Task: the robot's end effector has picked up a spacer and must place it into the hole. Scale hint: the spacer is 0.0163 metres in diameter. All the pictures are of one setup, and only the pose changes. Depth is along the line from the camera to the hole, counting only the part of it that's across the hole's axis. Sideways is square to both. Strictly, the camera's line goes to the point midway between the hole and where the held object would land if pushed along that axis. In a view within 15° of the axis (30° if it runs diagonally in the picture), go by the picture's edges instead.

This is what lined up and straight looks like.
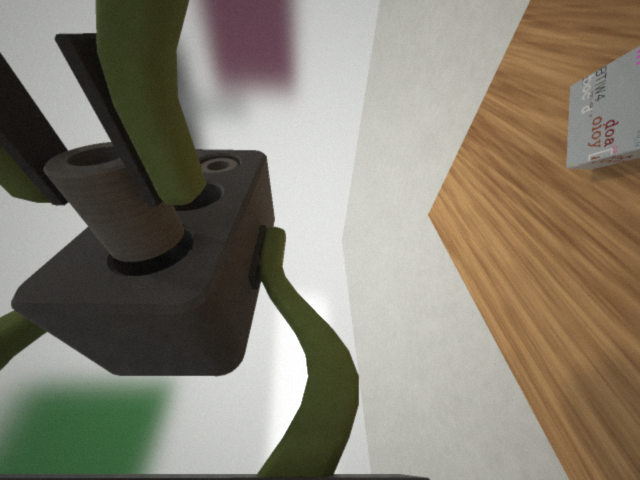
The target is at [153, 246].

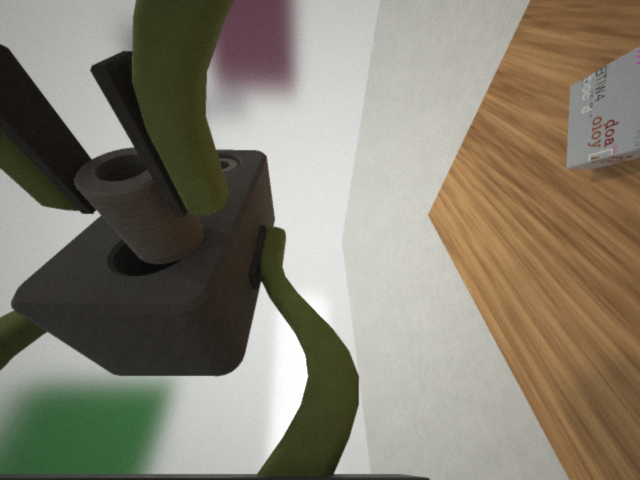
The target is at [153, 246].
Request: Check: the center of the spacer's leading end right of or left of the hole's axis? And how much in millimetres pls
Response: 4 mm right

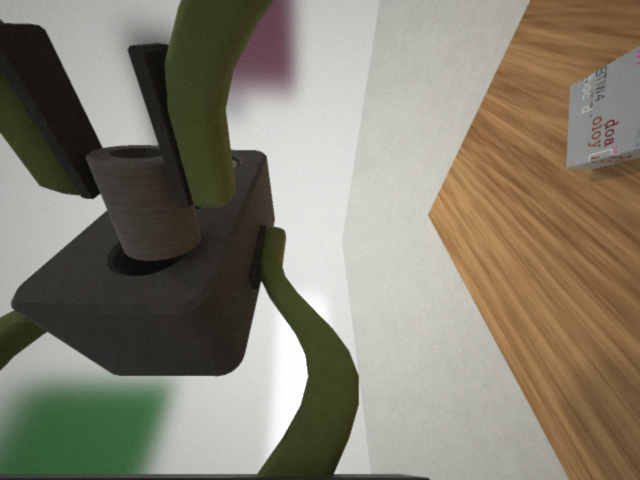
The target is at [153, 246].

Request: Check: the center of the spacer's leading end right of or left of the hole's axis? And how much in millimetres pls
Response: 3 mm right

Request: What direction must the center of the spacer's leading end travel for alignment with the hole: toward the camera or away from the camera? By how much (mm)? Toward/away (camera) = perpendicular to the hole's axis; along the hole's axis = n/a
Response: 4 mm away

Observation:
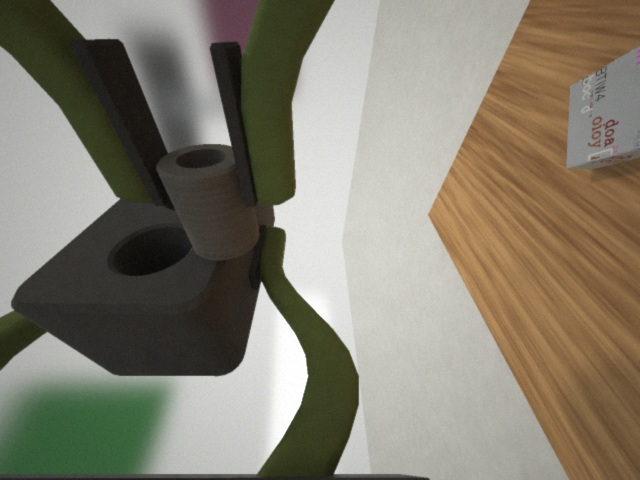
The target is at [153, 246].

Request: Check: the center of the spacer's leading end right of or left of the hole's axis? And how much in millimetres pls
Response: 16 mm right

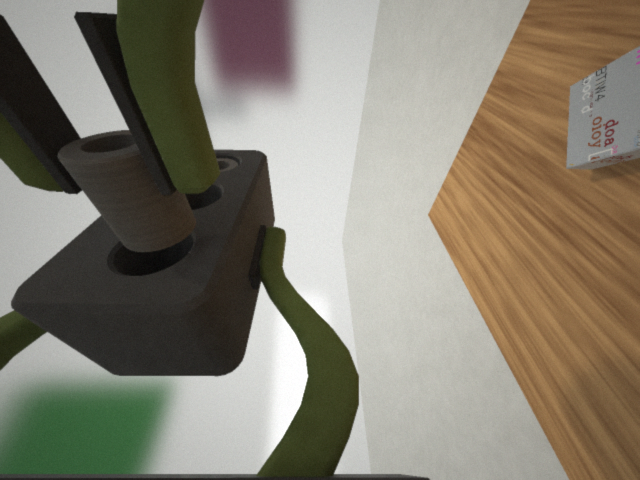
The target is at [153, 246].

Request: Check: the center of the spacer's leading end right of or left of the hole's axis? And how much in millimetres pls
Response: 3 mm right

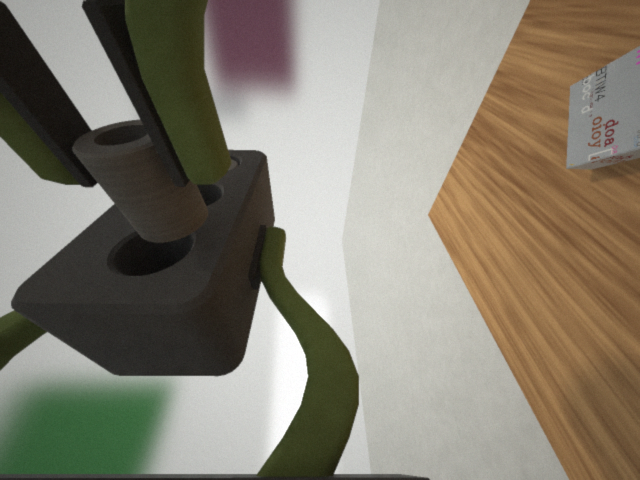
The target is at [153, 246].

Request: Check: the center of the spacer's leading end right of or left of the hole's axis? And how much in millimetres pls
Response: 7 mm right
